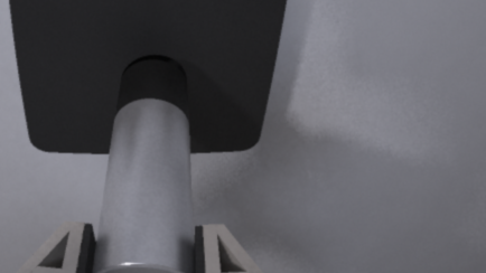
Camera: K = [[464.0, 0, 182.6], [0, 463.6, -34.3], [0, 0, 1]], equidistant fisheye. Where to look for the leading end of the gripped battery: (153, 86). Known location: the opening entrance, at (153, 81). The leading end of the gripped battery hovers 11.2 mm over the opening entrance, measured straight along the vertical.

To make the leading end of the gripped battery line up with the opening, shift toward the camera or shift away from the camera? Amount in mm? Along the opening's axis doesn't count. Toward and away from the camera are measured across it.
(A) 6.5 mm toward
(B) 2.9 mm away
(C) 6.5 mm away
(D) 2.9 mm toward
C
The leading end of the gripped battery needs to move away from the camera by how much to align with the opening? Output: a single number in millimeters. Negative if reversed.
+6.5
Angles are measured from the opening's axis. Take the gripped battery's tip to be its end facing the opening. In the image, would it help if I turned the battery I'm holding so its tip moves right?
No
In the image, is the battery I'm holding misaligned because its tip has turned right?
Yes
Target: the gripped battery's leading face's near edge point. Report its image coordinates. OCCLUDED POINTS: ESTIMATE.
(151, 59)
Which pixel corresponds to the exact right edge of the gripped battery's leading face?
(187, 85)
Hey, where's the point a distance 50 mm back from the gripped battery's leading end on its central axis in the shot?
(146, 214)
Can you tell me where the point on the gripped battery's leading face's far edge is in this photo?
(155, 111)
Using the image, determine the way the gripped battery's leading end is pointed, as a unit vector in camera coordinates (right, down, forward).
[-0.02, -0.38, 0.92]
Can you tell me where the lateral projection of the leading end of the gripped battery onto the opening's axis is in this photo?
(155, 102)
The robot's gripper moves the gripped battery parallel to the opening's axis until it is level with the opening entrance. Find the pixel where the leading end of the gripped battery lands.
(152, 66)
